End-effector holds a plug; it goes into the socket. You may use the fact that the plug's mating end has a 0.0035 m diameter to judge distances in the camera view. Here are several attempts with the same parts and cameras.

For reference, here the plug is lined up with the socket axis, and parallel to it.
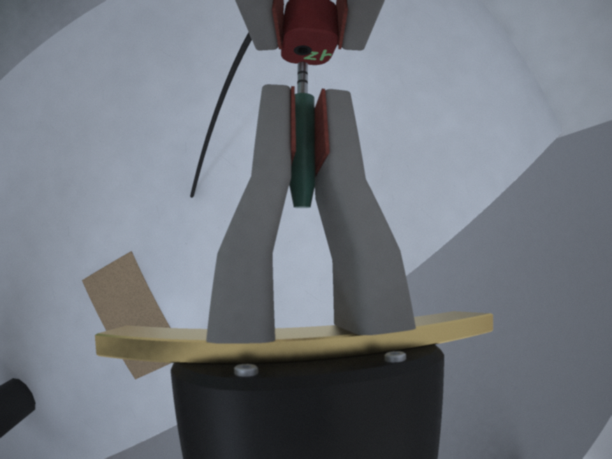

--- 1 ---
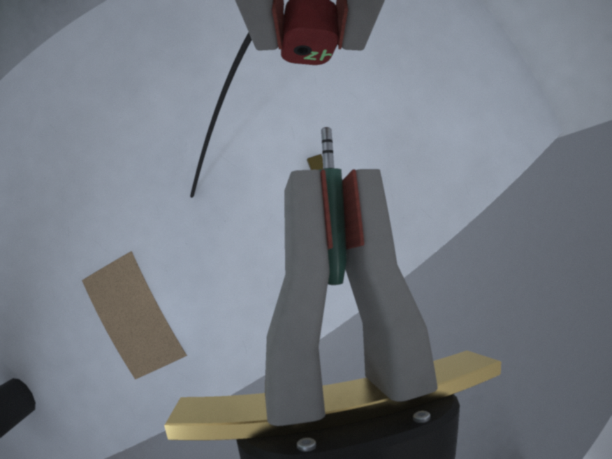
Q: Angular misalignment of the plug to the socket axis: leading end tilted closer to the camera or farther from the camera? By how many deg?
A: Closer, 4°
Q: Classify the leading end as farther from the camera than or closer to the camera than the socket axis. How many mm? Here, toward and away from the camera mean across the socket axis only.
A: Farther, 1.7 mm

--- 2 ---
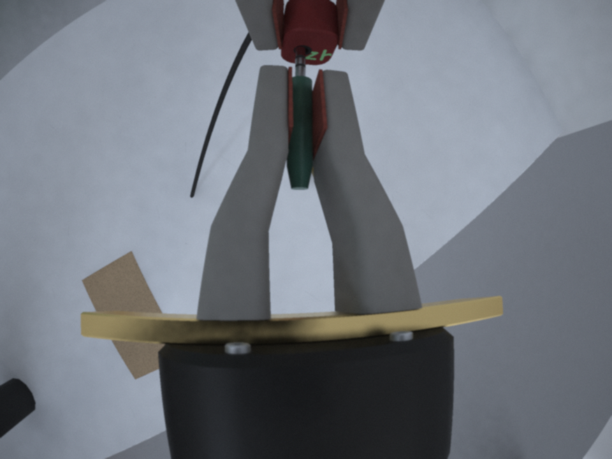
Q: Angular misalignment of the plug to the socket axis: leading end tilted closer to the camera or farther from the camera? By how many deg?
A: 0°
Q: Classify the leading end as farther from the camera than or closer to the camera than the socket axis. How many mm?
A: Closer, 1.6 mm

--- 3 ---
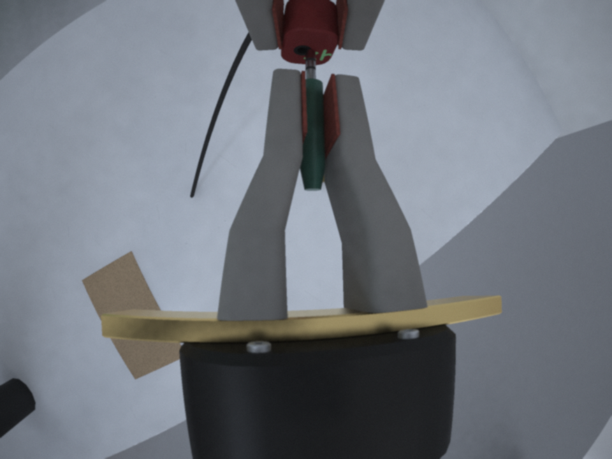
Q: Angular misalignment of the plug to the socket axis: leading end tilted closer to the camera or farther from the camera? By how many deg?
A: Closer, 1°
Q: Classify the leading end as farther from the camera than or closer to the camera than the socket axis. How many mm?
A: 0.0 mm

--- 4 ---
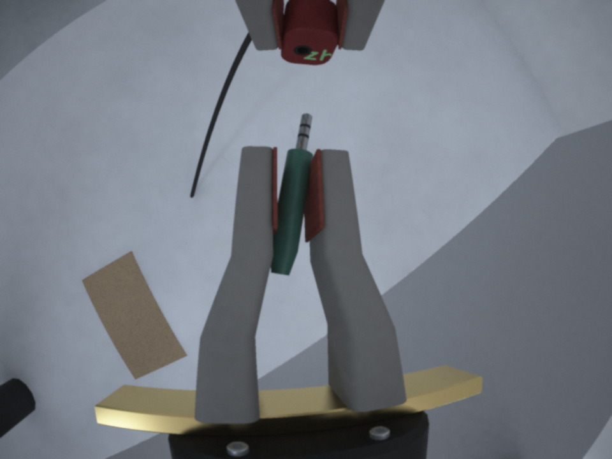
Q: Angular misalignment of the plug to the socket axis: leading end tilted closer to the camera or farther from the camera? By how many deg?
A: Farther, 8°
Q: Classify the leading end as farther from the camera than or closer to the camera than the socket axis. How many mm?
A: Closer, 0.4 mm

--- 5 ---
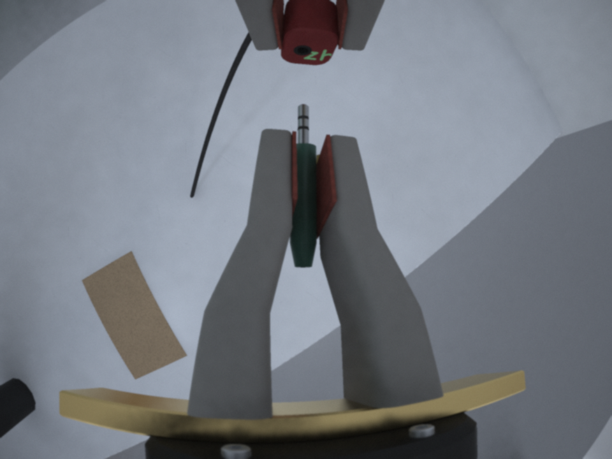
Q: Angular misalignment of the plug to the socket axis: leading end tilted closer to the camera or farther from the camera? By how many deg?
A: 0°
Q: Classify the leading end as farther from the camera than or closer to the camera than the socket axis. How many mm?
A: Closer, 2.1 mm

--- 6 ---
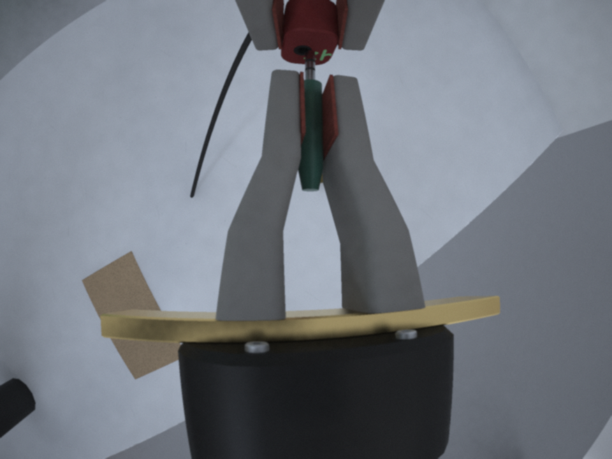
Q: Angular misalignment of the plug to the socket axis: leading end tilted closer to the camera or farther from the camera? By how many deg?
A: 0°
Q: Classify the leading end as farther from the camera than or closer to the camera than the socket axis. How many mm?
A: Farther, 0.5 mm

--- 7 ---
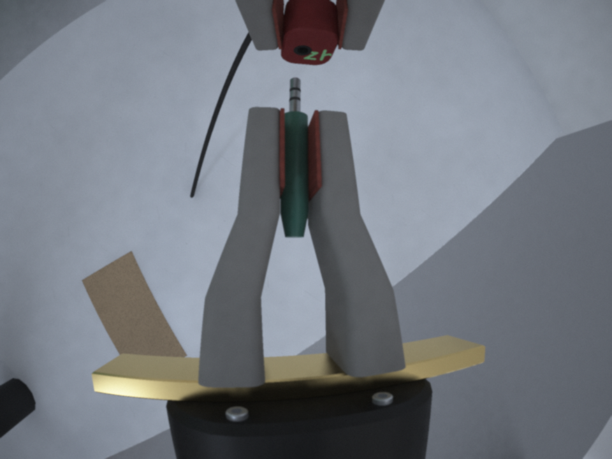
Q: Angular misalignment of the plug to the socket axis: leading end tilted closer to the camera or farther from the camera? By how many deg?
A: Farther, 4°
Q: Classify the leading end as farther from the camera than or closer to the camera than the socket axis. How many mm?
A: Closer, 4.2 mm
